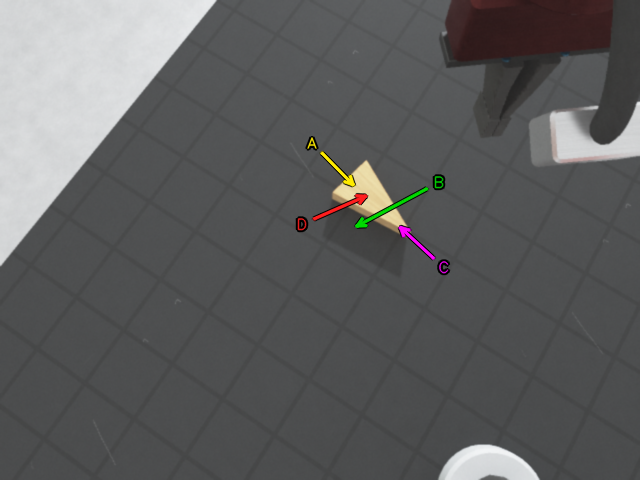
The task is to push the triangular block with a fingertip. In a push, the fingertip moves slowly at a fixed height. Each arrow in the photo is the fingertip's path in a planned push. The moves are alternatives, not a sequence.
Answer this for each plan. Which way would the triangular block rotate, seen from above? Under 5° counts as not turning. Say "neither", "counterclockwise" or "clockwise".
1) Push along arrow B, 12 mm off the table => clockwise
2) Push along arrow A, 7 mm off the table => neither
